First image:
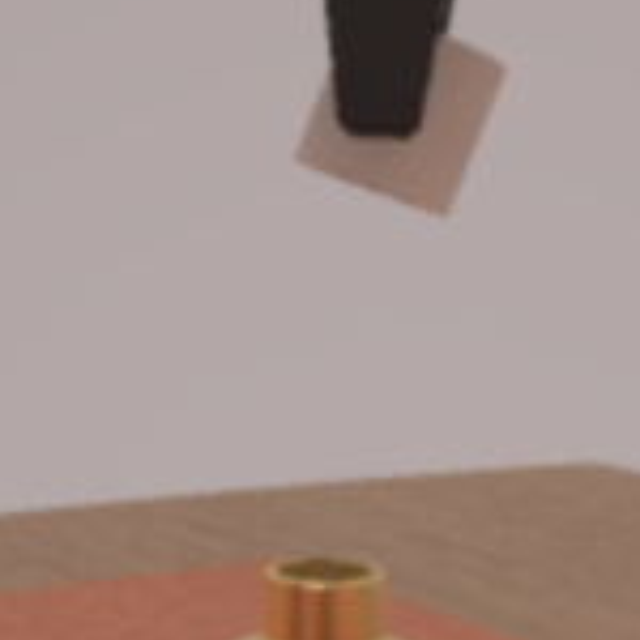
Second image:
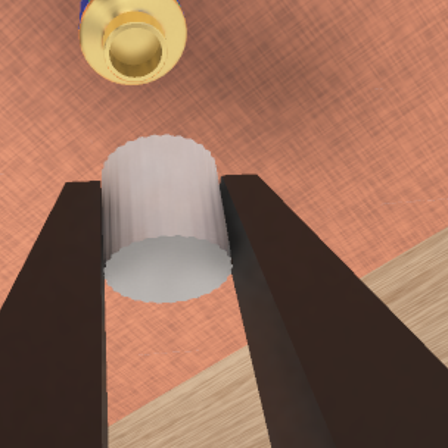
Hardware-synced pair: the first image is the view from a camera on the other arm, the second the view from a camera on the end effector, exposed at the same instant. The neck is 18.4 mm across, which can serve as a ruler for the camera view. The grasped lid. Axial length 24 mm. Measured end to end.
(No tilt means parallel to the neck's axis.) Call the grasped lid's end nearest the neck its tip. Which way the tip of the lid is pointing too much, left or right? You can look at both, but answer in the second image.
It points too much to the right.
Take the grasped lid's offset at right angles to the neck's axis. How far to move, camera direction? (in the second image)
5.1 mm toward the camera.
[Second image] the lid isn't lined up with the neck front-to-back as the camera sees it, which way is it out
back, away from the camera
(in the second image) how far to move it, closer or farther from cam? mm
closer, 5.1 mm
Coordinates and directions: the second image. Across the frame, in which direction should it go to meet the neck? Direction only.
left
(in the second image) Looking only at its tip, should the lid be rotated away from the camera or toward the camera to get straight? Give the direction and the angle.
Away from the camera, 19°
